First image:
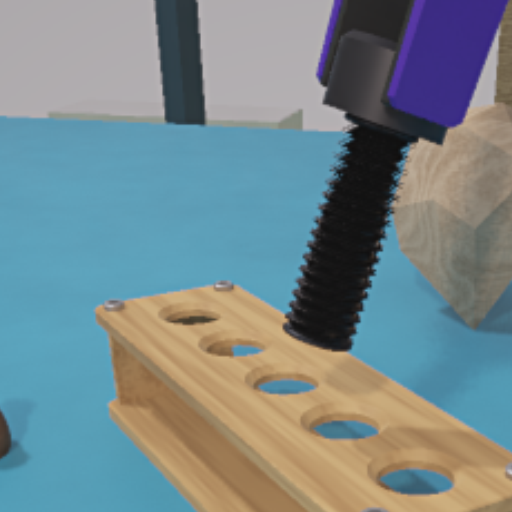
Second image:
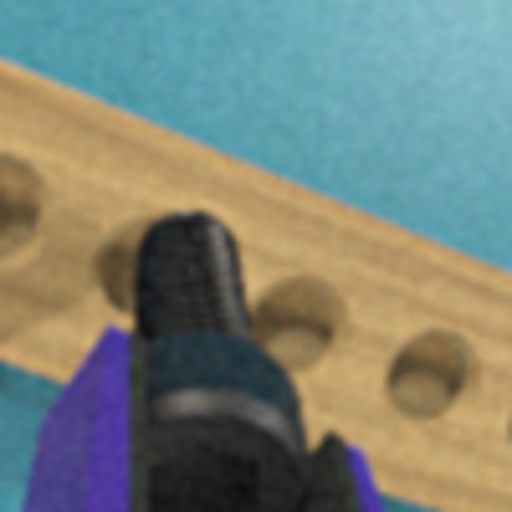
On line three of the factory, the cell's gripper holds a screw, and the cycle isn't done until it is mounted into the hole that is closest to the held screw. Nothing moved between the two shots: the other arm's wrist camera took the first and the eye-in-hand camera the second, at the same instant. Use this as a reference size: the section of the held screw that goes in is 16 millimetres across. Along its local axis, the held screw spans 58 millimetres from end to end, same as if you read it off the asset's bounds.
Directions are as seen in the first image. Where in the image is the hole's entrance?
(344, 420)
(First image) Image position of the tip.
(316, 339)
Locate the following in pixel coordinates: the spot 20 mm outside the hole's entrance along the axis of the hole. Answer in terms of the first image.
(344, 336)
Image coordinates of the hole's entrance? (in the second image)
(149, 276)
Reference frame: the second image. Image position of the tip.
(187, 254)
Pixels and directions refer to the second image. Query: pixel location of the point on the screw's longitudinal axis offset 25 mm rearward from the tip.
(193, 338)
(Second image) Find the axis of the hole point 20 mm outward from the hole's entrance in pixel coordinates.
(172, 300)
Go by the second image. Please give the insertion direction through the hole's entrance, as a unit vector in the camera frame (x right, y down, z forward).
[-0.18, -0.04, 0.98]
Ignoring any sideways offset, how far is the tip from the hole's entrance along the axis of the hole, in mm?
21.3 mm
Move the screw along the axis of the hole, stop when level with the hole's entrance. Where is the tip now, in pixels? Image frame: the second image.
(161, 232)
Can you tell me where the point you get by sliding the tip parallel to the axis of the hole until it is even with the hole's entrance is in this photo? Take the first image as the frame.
(317, 429)
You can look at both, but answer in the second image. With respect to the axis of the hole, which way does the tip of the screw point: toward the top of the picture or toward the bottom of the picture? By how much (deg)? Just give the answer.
16.6 degrees up
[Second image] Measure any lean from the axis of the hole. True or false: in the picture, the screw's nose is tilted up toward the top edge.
True
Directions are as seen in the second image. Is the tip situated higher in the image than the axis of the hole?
Yes
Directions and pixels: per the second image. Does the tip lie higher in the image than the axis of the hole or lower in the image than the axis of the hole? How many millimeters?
7.4 mm higher
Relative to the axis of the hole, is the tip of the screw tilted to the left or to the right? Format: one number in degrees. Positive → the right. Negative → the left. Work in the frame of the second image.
9.8
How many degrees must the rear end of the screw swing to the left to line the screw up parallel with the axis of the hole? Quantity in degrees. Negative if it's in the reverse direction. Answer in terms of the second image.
-9.8
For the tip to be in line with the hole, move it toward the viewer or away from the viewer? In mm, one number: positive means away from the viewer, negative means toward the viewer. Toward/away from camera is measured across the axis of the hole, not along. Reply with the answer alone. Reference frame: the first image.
4.7
